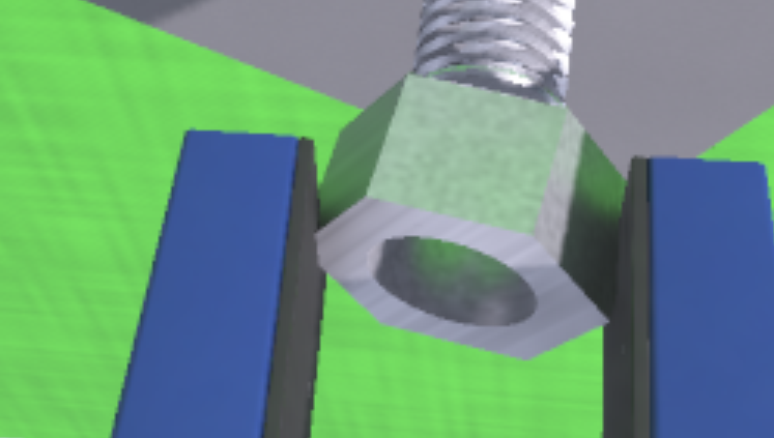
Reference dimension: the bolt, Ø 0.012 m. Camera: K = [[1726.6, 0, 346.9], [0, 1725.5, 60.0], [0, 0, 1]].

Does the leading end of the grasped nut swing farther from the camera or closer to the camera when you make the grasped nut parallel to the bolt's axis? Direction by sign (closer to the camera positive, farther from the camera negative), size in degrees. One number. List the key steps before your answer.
Leading end at (488, 160)
10 mm back along its center line: (451, 280)
If it were straight, that would be at (472, 284)
The difference has a component of 0.9 px farther from the camera
At about 6.53 px/mm, that's 0.9 / 6.53 = 0.1 mm
Its rear end leans asin(0.1 / 10) = 1° that way, so its leading end points closer to the camera
=> -1

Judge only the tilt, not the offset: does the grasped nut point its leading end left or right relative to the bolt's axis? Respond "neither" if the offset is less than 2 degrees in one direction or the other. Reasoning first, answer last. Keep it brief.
Leading end at (488, 160)
10 mm back along its center line: (451, 280)
If it were straight, that would be at (472, 284)
The difference has a component of 21.3 px left
At about 14.55 px/mm, that's 21.3 / 14.55 = 1.5 mm
Its rear end leans asin(1.5 / 10) = 9° that way, so its leading end points right
=> right

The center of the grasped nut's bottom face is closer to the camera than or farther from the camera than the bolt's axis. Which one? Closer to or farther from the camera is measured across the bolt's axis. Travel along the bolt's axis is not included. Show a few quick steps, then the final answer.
Leading end at (488, 160), bolt at (484, 116)
Gap along the axis ≈ 4.5 mm
Pushed straight on, it lands at (494, 108)
Its miss has a component of 9.3 px closer to the camera
Scale that way ≈ 7.23 px/mm
Offset = 9.3 / 7.23 = 1.3 mm
=> closer
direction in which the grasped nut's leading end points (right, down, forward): [0.29, -0.80, 0.52]
